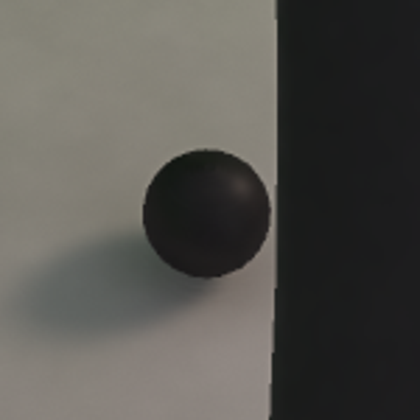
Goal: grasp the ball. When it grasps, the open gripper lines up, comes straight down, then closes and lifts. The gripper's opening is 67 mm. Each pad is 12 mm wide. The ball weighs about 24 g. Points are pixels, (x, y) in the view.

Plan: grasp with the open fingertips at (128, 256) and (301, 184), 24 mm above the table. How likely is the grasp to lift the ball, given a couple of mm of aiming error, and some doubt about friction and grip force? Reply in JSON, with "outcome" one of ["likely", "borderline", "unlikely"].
{"outcome": "likely"}
